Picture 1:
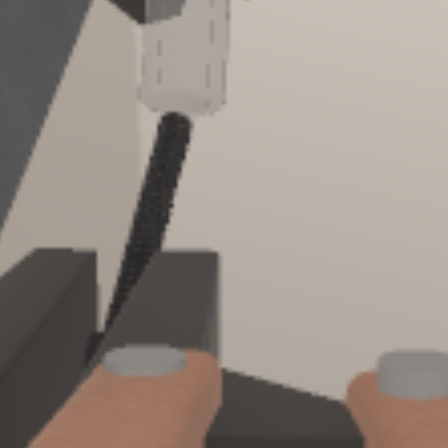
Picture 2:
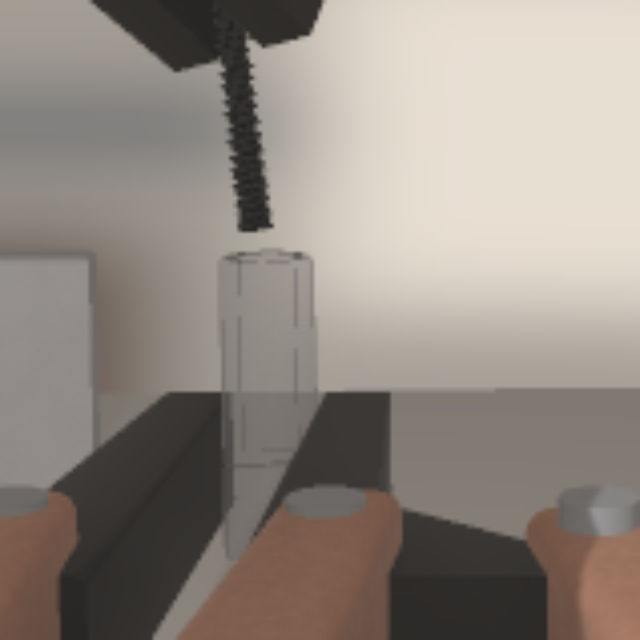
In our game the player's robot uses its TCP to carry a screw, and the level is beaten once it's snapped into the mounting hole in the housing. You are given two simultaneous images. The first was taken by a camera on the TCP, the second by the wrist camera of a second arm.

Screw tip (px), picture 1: (176, 121)
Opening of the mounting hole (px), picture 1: (182, 103)
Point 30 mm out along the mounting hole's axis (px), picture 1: (163, 445)
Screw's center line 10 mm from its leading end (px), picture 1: (151, 216)
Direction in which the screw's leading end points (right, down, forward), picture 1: [0.15, -0.80, 0.58]
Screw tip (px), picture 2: (256, 229)
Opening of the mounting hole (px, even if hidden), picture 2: (266, 256)
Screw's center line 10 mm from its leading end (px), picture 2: (240, 104)
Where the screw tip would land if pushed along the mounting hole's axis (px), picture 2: (256, 255)
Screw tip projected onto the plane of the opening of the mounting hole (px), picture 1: (178, 98)
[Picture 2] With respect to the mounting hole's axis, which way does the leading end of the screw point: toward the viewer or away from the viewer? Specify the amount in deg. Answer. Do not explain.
Away, 16 degrees
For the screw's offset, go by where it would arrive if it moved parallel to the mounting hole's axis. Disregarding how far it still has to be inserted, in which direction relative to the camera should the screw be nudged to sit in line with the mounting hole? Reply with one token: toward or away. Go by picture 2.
away
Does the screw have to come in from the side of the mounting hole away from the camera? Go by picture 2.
No
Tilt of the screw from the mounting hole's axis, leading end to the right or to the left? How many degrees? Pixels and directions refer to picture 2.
Right, 6 degrees
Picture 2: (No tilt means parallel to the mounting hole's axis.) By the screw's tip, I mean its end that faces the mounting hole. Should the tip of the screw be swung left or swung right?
It should be swung left.
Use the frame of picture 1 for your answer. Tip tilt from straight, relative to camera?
14° away from the camera.
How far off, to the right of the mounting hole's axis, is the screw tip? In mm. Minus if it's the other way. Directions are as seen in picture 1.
0
